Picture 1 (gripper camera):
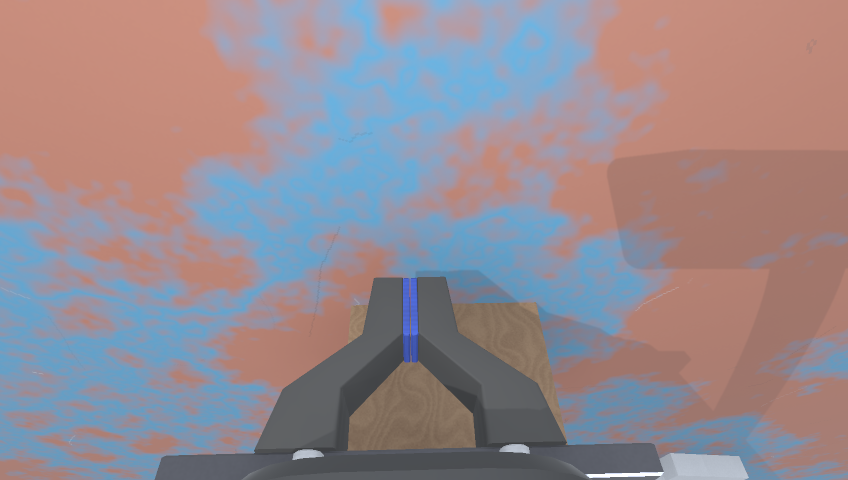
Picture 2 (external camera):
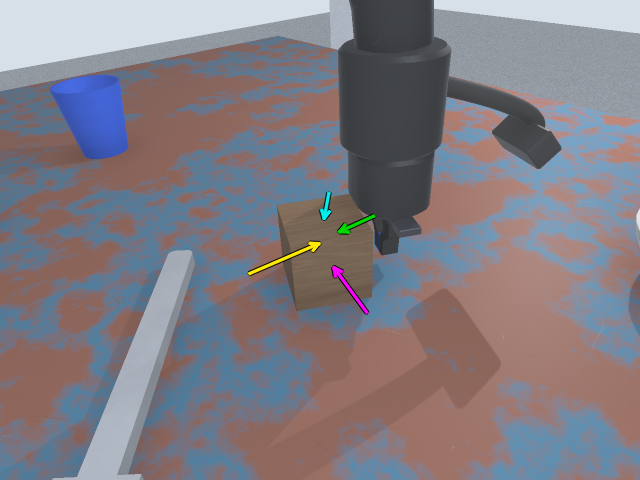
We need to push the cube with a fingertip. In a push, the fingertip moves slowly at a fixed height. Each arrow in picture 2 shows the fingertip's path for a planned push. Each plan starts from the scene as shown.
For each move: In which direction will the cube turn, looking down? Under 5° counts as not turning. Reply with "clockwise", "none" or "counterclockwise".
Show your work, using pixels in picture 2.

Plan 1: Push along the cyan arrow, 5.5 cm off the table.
Center of mass: (324, 250)
Path: (328, 193) to (324, 218)
The line of the push goes through the center of mass.
That leaves almost no lever to turn it.
Answer: none

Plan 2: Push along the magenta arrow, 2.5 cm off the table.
Center of mass: (324, 250)
Path: (366, 312) to (333, 267)
Looking along the push, its line passes 0.1 cm right of the center of mass.
That leaves almost no lever to turn it.
Answer: none
